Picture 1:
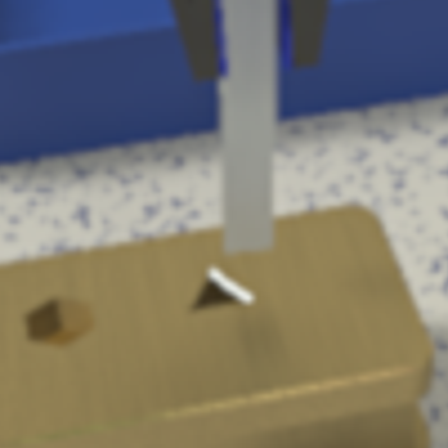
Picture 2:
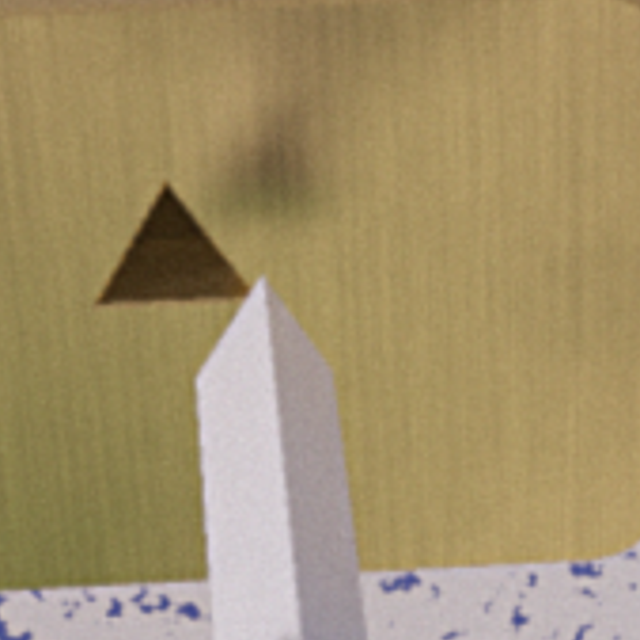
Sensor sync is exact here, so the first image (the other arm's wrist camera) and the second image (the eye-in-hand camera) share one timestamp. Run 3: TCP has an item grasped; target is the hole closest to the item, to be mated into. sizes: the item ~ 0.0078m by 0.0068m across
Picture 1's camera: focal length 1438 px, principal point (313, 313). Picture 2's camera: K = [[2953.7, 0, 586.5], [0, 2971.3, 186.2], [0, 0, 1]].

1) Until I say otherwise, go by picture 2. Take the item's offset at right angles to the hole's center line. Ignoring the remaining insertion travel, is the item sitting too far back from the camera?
No.
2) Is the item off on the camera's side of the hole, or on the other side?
the camera's side
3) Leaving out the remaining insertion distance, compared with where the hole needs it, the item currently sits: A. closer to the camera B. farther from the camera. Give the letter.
A
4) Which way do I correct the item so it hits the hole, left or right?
left
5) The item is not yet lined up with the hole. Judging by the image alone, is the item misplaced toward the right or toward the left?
Toward the right
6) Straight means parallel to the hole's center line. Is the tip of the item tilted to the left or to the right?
The tip is tilted to the left.
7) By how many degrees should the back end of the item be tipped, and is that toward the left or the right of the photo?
4°, toward the left.
